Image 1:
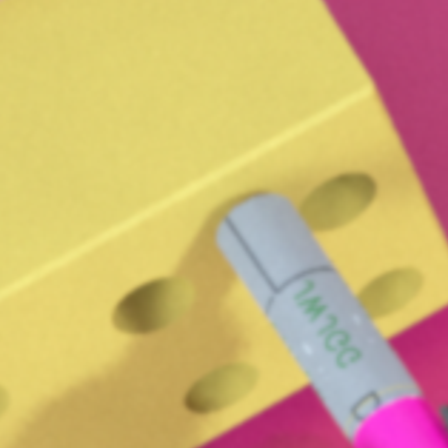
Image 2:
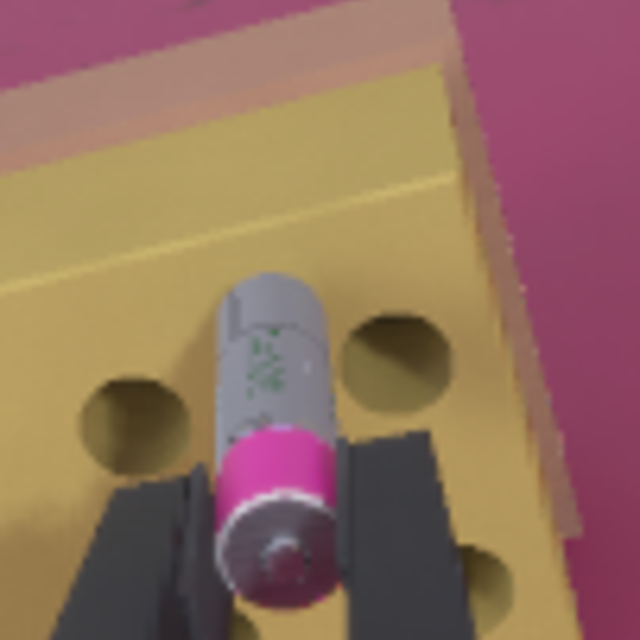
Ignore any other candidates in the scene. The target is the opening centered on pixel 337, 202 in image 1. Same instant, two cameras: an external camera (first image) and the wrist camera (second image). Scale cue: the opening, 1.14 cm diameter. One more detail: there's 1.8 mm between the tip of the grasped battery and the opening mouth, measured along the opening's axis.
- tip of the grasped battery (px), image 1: [253, 221]
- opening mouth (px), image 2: [396, 365]
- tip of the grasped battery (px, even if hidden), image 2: [271, 321]
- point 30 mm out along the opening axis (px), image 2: [409, 520]
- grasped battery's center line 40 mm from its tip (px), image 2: [283, 528]
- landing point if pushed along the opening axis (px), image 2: [271, 313]
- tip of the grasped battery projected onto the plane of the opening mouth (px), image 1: [246, 210]
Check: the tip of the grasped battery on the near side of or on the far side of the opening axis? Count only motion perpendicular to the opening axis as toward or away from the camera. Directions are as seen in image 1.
near side
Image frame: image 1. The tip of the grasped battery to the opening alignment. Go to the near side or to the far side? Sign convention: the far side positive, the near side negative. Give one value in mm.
8.6
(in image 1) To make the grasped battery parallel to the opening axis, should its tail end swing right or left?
left
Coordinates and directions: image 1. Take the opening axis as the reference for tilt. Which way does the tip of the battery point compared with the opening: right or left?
Left
